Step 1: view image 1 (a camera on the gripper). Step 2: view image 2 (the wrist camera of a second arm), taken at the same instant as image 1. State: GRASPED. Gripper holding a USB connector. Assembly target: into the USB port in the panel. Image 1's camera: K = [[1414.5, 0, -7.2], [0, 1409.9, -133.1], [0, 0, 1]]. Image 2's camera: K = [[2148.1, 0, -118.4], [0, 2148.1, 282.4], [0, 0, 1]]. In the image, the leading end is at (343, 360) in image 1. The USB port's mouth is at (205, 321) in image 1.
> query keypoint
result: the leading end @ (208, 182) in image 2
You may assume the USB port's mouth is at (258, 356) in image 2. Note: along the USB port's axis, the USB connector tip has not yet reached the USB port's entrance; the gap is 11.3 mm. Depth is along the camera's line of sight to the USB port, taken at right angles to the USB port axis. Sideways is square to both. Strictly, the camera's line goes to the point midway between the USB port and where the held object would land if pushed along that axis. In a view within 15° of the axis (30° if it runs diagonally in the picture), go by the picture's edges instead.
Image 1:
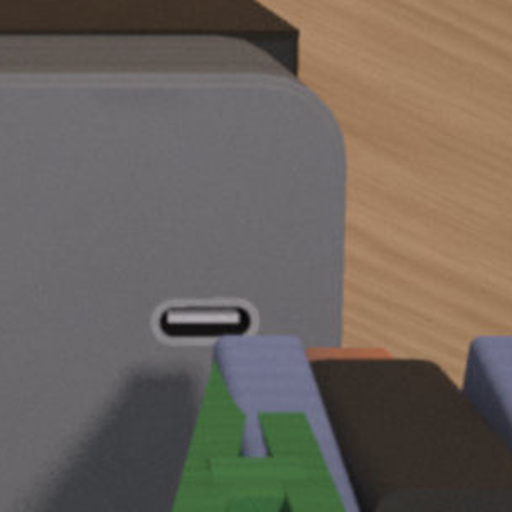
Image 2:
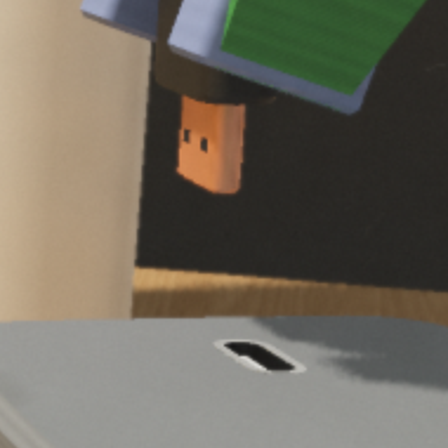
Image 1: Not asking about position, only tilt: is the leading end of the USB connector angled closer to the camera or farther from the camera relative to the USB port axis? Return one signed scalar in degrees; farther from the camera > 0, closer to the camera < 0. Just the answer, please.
1.5
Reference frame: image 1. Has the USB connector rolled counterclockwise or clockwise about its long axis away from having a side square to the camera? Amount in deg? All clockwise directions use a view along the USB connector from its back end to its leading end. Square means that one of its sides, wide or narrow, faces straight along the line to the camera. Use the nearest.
Clockwise, 34.9°
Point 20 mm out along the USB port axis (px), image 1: (255, 418)
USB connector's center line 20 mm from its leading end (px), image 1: (419, 470)
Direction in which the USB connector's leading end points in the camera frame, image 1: [-0.03, -0.05, 1.00]
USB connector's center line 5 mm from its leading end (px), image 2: (212, 118)
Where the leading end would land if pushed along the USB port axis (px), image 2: (197, 325)
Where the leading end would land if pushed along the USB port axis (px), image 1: (308, 310)
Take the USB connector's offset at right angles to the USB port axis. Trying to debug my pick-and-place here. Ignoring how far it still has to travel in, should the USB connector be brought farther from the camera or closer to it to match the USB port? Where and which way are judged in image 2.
Closer
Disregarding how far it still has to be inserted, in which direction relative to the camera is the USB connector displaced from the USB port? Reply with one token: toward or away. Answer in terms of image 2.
away
